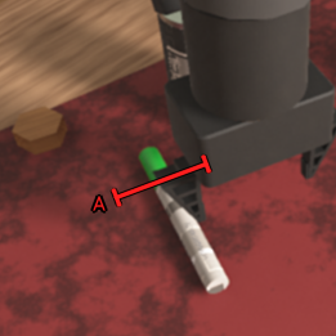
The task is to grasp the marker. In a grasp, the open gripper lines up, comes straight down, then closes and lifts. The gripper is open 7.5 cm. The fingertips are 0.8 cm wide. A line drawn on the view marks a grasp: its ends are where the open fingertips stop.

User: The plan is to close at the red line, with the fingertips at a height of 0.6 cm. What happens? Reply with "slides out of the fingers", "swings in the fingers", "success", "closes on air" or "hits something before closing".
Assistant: success
